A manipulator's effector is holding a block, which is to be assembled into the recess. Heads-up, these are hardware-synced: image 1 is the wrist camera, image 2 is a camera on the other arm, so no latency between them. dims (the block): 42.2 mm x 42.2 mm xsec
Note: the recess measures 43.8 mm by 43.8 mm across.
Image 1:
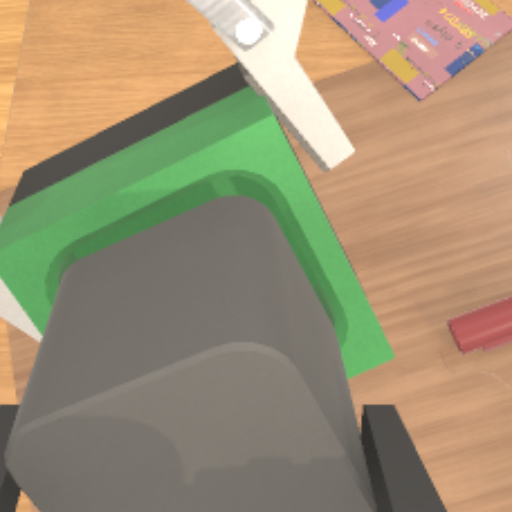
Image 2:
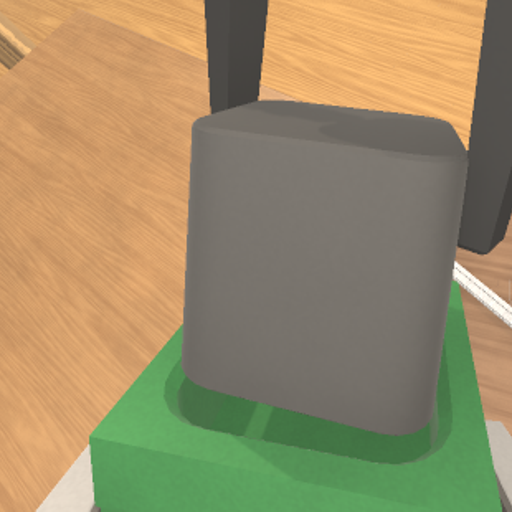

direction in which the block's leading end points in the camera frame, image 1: [0.00, -0.41, 0.91]
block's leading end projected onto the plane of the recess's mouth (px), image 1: (200, 309)

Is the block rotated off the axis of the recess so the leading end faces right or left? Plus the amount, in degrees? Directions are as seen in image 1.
right, 4.1 degrees

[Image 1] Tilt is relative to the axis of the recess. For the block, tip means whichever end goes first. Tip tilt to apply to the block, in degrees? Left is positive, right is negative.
+4.1°
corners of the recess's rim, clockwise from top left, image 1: (38, 270), (255, 163), (351, 346), (153, 437)
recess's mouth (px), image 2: (319, 339)
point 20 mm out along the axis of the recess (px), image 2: (319, 243)
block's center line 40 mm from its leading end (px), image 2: (338, 128)
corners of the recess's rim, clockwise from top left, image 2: (252, 272), (430, 293), (442, 462), (155, 408)
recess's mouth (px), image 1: (200, 309)

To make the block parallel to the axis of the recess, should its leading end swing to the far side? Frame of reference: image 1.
yes

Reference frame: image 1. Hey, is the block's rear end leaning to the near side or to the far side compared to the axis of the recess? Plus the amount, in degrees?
far side, 2.9 degrees
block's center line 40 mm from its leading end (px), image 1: (196, 488)
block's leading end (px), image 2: (319, 330)
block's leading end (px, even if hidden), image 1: (201, 315)
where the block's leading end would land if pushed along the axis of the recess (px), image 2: (319, 339)
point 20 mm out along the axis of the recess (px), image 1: (207, 375)

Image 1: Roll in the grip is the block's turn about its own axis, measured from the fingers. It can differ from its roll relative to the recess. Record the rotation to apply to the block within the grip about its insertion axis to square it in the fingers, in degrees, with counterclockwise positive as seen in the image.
-26.7°

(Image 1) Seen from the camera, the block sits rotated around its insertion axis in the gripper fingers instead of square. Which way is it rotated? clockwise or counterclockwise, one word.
counterclockwise
